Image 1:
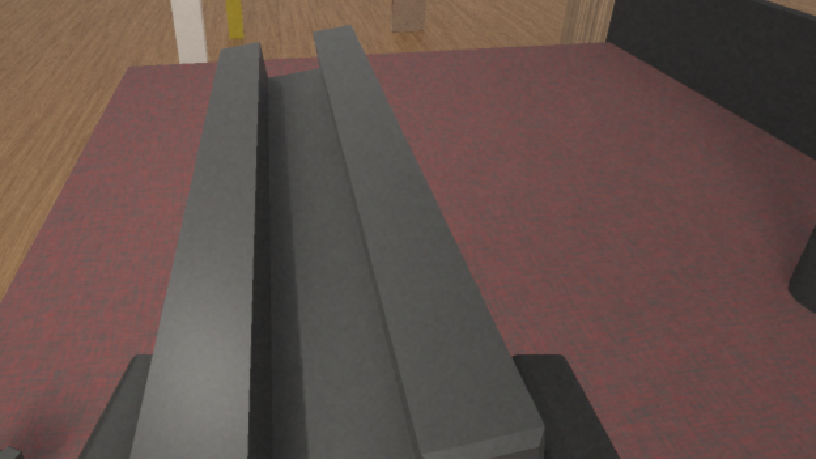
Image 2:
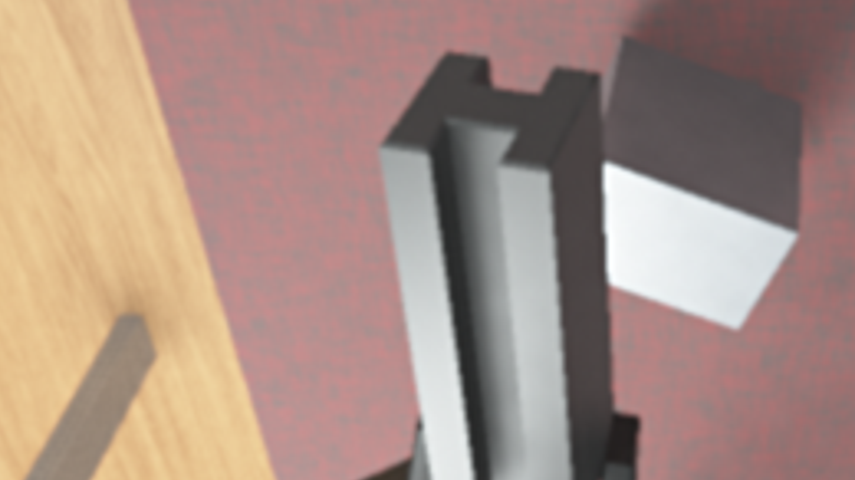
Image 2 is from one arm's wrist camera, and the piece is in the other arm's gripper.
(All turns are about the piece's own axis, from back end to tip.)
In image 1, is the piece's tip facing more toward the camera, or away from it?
away

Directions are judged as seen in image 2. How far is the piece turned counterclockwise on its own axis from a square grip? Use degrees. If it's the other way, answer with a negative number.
-9

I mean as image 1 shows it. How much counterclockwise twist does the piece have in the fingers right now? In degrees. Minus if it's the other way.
9

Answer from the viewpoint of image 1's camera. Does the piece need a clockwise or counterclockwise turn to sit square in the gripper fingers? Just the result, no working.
clockwise

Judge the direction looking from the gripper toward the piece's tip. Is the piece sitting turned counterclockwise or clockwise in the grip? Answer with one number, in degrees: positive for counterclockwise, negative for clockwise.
9
